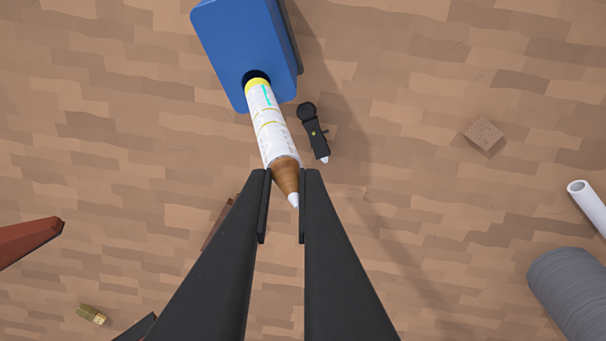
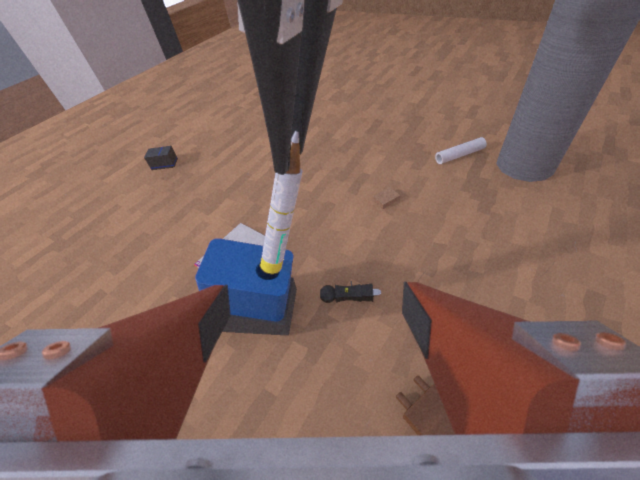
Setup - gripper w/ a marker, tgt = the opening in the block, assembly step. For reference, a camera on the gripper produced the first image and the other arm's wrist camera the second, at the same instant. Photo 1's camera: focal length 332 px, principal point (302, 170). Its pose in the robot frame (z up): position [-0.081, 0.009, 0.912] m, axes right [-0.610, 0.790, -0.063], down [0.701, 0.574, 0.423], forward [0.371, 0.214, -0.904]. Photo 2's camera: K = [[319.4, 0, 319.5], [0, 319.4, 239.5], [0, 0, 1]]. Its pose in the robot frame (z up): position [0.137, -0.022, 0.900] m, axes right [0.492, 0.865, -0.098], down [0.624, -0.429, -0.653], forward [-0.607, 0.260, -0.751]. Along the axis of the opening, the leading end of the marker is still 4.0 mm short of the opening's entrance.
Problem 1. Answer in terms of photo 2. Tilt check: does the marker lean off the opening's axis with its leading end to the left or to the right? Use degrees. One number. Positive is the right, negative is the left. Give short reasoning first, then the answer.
Leading end at (271, 266)
50 mm back along its center line: (280, 214)
If it were straight, that would be at (272, 224)
The difference has a component of 8.2 px to the right
At about 1.48 px/mm, that's 8.2 / 1.48 = 5.5 mm
Its back end leans asin(5.5 / 50) = 6° that way, so its leading end points to the left
So: -6
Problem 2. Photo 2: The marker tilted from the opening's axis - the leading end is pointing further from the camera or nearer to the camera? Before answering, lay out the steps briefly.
If it were straight, the marker would be seen about 34° from end-on
It's seen about 47° from end-on
Its back end leans 47 - 34 = 13° further from the camera, so its leading end points nearer to the camera
So: nearer
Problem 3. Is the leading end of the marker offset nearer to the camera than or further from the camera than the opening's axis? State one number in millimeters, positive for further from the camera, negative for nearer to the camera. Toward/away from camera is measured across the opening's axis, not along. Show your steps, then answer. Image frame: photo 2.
Photo 2: leading end at (271, 266), opening at (268, 269)
Photo 1: leading end at (257, 89), opening at (256, 84)
Let g be the gap along the axis, d the offset away from photo 2's camera, and s the offset to the right in photo 2
s ≈ 1.9 mm
In photo 2 it looks 2.3 mm out along the axis: 0.56 g + 0.83 d - 0.01 s = 2.3
In photo 1 it looks 2.9 mm out along the axis: 0.42 g - 0.64 d + 0.64 s = 2.9
Solving: g = 4.1 mm, d = 0.0 mm
So: 0.0
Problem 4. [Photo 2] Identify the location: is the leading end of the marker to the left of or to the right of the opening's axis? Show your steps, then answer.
Leading end at (271, 266), opening at (268, 269)
Gap along the axis ≈ 4.0 mm
Pushed straight in, it lands at (270, 269)
Its miss has a component of 2.4 px to the right
Scale that way ≈ 1.27 px/mm
Offset = 2.4 / 1.27 = 1.9 mm
So: right
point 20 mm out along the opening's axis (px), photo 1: (253, 98)
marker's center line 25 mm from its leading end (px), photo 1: (263, 107)
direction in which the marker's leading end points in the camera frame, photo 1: [-0.24, -0.60, 0.76]
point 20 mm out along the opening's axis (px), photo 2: (268, 254)
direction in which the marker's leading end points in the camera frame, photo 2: [-0.23, 0.77, 0.59]
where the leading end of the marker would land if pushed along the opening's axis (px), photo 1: (258, 86)
